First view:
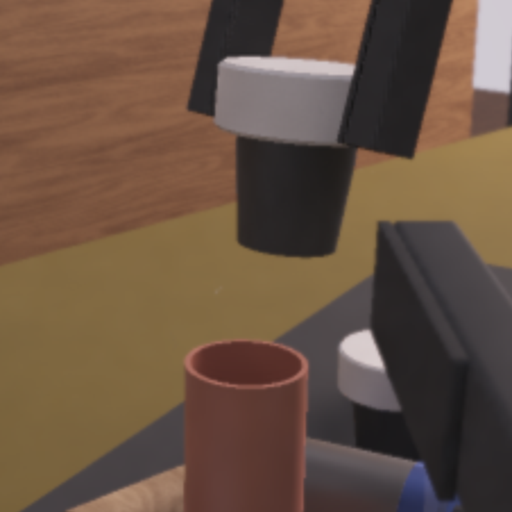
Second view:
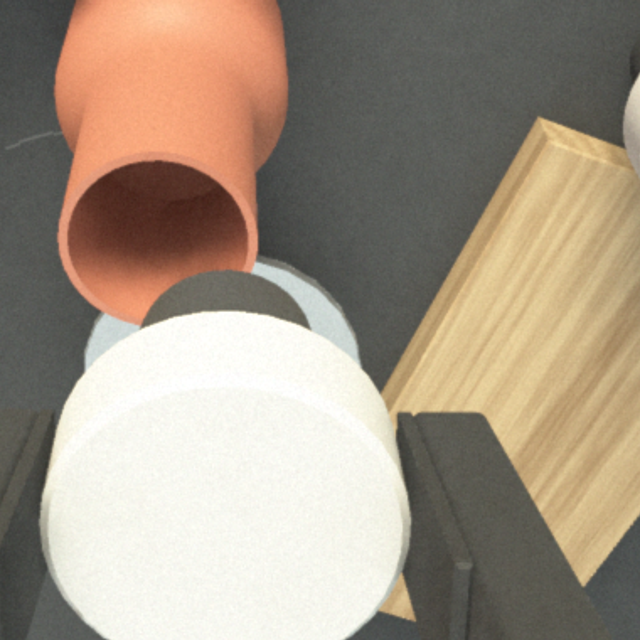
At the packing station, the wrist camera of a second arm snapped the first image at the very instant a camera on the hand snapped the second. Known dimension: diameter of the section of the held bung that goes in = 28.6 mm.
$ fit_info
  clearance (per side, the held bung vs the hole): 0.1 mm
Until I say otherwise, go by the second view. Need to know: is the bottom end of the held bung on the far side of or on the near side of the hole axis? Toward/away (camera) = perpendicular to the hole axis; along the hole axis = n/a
Near side

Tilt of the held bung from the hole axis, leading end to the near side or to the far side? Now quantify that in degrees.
Far side, 5.8 deg

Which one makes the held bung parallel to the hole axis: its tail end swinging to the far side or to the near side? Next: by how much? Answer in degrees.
Far side, 5.8 deg

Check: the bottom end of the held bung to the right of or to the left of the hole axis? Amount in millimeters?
Right, 11 mm
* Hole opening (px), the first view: [245, 362]
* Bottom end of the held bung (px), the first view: [286, 245]
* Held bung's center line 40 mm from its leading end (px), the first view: [302, 81]
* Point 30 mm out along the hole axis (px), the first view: [248, 251]
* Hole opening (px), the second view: [157, 243]
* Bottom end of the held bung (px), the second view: [225, 350]
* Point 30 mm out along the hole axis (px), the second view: [147, 348]
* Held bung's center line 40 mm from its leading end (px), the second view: [224, 520]
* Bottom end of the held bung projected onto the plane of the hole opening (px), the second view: [226, 230]
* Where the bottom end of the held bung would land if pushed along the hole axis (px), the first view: [282, 373]

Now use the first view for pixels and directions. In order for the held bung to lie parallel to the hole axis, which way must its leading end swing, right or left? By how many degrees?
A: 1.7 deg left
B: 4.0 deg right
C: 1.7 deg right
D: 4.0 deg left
B

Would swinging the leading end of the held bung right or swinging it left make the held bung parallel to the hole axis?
Right
